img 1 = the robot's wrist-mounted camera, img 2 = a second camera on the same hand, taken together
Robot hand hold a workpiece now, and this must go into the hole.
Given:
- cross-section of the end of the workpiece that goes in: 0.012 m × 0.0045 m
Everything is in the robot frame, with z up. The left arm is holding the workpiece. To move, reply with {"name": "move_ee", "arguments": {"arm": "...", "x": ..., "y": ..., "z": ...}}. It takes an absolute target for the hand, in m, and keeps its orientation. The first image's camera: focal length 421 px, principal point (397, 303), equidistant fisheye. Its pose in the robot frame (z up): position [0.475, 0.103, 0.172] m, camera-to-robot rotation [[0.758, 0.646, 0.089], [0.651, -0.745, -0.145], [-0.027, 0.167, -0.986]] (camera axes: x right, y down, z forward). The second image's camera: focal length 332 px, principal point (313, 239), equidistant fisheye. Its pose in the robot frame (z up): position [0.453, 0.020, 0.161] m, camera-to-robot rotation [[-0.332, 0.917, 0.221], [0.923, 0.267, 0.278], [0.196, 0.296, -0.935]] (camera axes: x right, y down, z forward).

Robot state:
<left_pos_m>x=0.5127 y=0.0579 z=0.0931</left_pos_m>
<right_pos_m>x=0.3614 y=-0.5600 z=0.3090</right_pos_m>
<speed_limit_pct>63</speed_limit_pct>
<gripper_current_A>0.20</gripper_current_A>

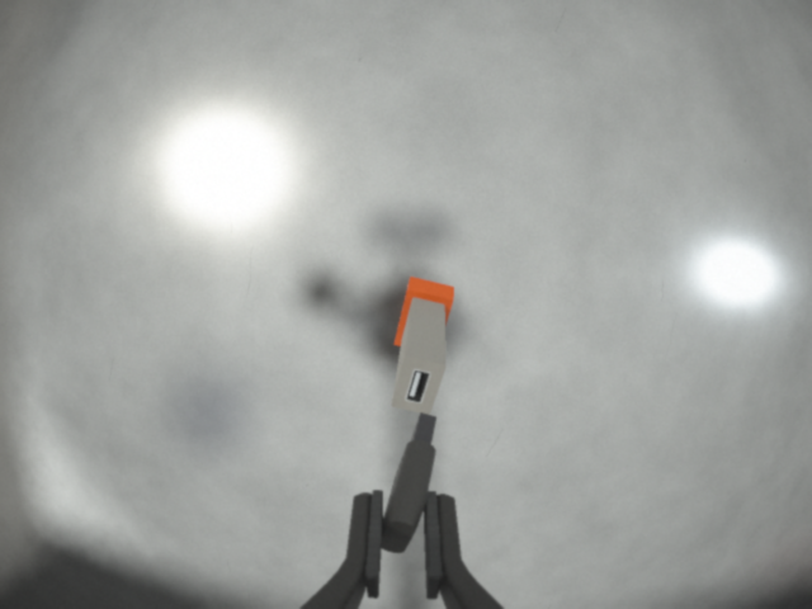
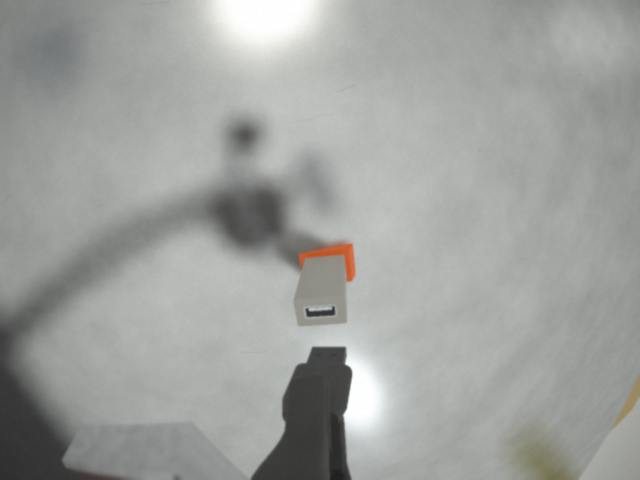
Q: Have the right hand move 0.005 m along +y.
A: {"name": "move_ee", "arguments": {"arm": "right", "x": 0.3614, "y": -0.5550, "z": 0.3090}}
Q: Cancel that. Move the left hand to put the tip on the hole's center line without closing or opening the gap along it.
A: {"name": "move_ee", "arguments": {"arm": "left", "x": 0.5133, "y": 0.0532, "z": 0.0918}}
